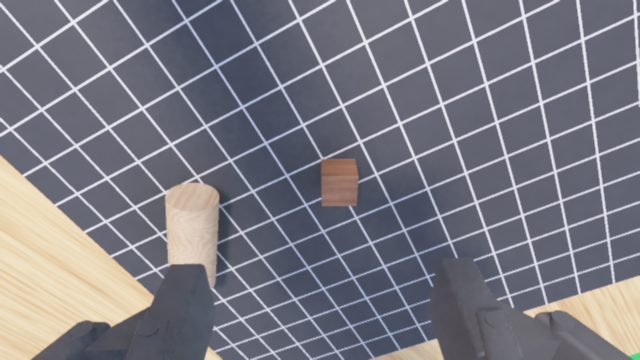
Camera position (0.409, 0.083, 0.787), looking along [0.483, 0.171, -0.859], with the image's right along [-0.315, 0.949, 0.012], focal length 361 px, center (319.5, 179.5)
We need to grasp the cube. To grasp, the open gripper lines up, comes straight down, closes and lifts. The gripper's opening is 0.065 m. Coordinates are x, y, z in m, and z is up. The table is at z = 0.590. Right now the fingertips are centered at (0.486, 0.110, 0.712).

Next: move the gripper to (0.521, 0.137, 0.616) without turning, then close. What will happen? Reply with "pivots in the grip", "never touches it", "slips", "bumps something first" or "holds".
never touches it

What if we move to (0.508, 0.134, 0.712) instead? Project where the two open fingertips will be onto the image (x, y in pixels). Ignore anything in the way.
(272, 350) and (466, 345)

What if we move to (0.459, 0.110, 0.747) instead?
(190, 339) and (557, 331)

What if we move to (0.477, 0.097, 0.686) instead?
(197, 203) and (388, 199)

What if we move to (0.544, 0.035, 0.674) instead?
(35, 274) and (187, 271)

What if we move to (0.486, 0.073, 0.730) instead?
(33, 317) and (310, 311)
